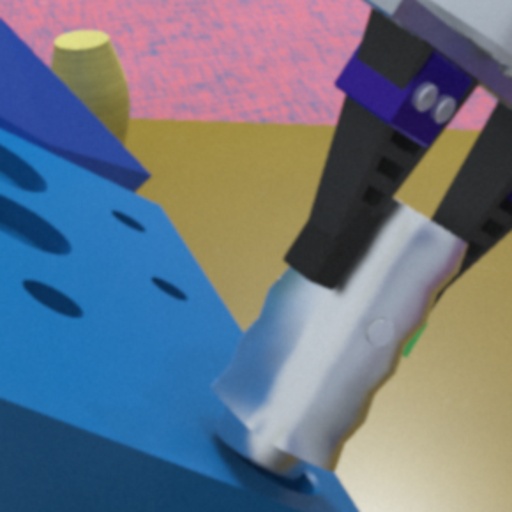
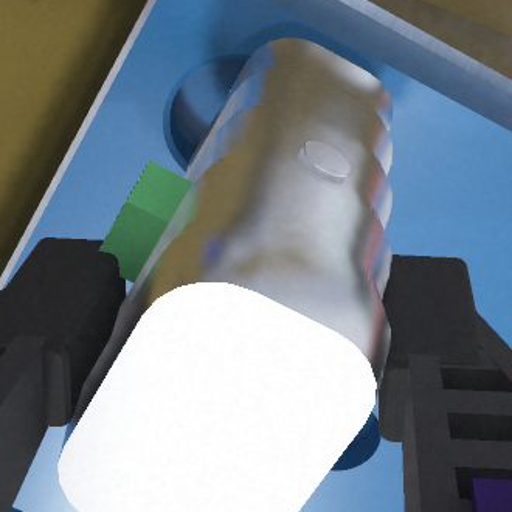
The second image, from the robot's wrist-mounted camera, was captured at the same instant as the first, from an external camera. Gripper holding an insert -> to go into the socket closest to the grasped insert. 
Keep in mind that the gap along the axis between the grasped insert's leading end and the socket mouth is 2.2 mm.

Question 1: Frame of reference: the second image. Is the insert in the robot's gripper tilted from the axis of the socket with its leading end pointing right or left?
Right
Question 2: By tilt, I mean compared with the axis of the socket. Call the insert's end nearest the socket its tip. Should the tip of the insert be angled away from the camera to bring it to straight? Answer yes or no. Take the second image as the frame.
yes
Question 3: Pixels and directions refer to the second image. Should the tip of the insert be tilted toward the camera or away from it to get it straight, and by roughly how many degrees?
Away from the camera, 6°
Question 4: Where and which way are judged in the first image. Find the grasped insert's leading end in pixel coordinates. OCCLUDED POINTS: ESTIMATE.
(256, 453)
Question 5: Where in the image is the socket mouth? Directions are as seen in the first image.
(274, 462)
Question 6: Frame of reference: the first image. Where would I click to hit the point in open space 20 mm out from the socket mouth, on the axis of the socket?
(319, 392)
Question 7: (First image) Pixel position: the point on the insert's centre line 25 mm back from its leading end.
(313, 359)
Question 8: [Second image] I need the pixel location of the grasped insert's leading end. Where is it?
(292, 128)
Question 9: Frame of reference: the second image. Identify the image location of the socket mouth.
(236, 124)
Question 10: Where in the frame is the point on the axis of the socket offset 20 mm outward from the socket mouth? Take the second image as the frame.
(226, 173)
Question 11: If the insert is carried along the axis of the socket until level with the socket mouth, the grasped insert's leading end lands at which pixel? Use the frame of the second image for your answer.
(292, 123)
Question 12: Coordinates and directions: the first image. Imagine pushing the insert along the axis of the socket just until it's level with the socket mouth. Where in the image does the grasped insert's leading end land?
(251, 461)
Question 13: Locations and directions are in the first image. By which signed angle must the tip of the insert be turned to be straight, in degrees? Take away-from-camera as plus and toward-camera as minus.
+8°
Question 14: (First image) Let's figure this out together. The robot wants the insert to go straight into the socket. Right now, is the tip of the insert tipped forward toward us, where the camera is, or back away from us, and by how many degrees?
Forward toward us, 8 degrees.
